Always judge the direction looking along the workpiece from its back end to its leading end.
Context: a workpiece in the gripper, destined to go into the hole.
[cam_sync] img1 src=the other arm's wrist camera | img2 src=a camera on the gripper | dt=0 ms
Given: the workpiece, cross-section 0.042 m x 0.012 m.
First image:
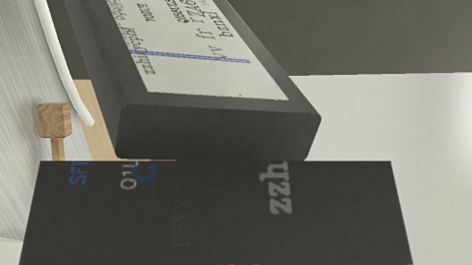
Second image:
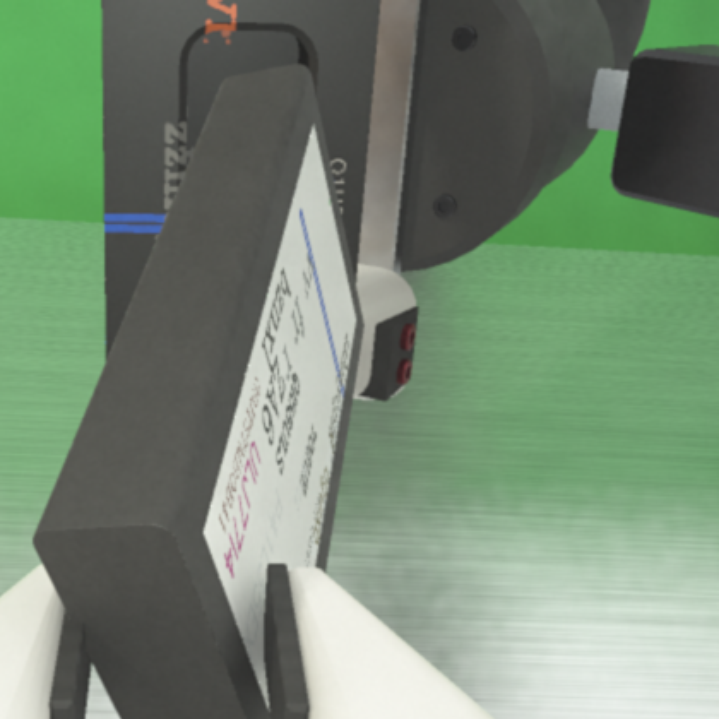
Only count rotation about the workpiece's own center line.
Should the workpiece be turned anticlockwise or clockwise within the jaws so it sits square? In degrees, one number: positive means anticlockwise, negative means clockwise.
-17
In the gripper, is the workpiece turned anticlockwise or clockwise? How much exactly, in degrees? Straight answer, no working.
17° anticlockwise
